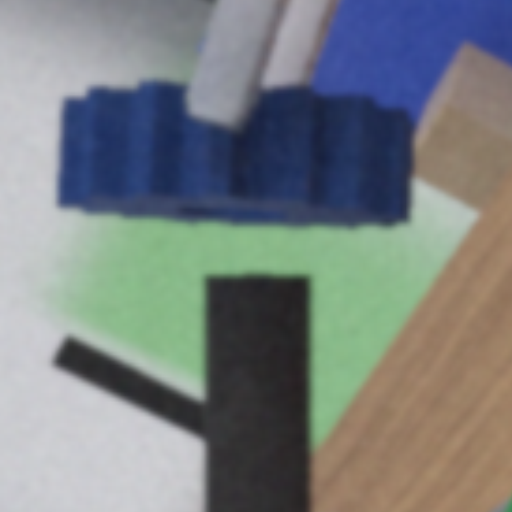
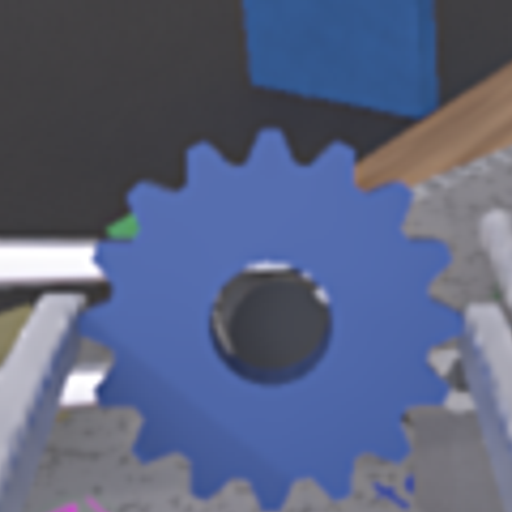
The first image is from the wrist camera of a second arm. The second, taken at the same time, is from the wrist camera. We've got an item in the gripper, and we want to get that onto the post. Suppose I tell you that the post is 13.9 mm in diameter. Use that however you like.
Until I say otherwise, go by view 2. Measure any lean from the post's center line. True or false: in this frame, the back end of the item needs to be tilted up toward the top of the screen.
True
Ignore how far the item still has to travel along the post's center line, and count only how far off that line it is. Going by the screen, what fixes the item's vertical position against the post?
Bring it lower
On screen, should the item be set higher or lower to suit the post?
lower
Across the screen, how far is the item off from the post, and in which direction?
1.3 mm to the left
